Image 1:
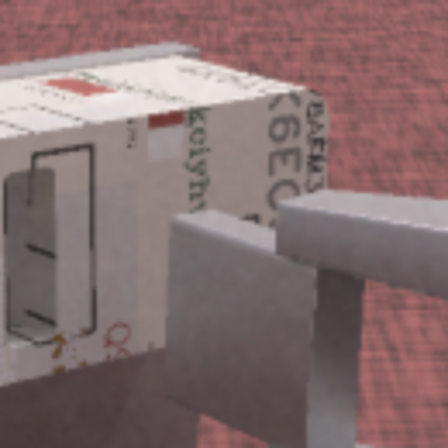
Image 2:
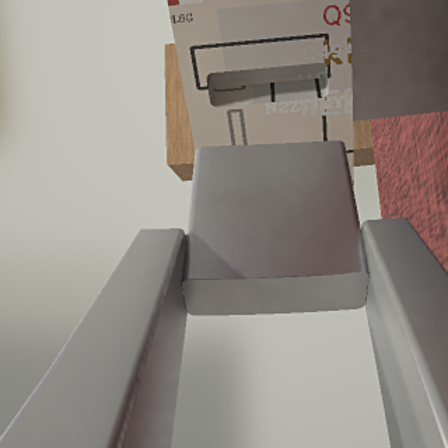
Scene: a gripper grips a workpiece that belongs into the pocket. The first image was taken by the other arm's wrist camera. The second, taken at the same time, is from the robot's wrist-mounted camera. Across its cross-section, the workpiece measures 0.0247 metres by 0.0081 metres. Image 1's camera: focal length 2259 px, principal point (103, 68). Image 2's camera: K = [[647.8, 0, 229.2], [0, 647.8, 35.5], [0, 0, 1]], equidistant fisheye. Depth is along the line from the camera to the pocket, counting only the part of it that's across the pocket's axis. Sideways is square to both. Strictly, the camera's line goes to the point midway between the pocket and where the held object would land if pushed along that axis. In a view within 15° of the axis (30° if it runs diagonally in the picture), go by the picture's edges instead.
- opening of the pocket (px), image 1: (30, 257)
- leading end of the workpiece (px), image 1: (190, 304)
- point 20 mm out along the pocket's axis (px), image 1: (114, 290)
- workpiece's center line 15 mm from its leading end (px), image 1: (264, 333)
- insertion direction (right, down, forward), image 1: [-0.58, -0.16, 0.80]
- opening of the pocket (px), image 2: (268, 85)
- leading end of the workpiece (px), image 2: (270, 162)
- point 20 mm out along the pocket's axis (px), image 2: (270, 144)
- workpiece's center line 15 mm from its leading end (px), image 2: (273, 226)
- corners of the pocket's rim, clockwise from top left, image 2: (205, 73), (327, 62), (328, 97), (211, 107)
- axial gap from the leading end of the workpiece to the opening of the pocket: 31 mm
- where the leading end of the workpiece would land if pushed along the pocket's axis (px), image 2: (266, 67)
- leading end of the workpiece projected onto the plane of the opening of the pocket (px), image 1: (57, 252)

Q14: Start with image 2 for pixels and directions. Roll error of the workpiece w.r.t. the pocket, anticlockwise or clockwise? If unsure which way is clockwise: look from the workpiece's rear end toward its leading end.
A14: clockwise

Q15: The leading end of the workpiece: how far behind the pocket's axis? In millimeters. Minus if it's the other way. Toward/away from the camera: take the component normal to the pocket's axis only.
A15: -5
